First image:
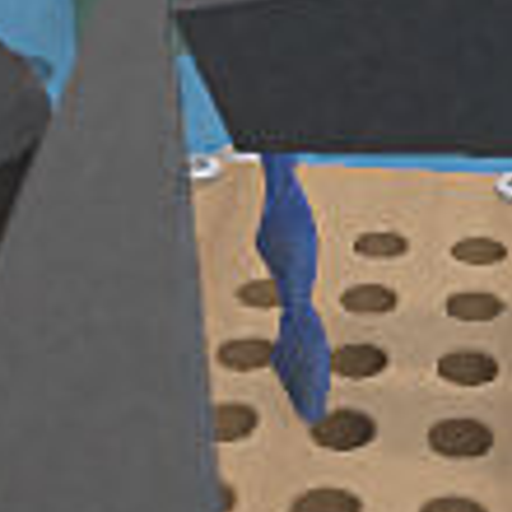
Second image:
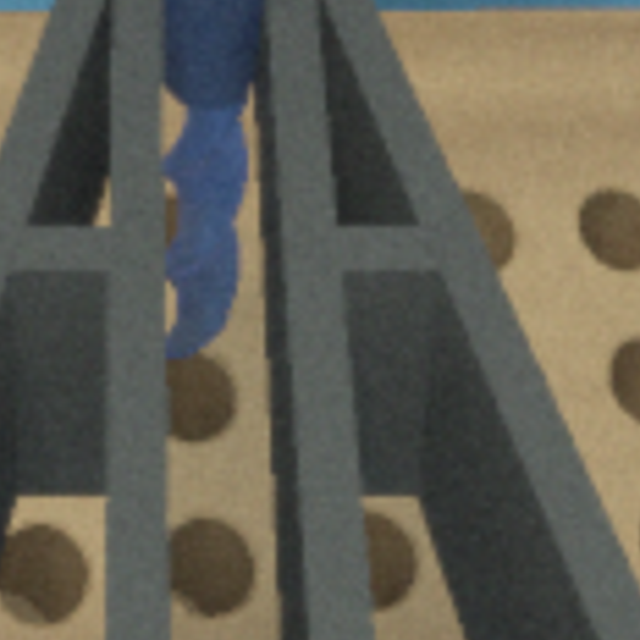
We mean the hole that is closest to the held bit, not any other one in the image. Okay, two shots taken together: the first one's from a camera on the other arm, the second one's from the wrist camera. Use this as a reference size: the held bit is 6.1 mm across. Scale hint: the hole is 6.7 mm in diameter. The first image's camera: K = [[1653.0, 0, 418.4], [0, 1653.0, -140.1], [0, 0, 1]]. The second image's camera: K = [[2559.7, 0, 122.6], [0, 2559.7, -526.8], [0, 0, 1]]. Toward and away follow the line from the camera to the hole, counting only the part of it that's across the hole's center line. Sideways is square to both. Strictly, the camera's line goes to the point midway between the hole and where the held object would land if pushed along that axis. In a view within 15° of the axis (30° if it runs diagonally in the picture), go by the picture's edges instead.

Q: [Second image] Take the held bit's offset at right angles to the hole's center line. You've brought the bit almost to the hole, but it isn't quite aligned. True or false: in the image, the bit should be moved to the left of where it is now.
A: False

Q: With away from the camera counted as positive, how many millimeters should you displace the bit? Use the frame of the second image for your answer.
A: -3.2 mm

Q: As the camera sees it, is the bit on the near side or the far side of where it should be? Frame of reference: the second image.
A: the far side

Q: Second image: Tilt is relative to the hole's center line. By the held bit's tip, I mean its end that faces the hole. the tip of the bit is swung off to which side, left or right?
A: right
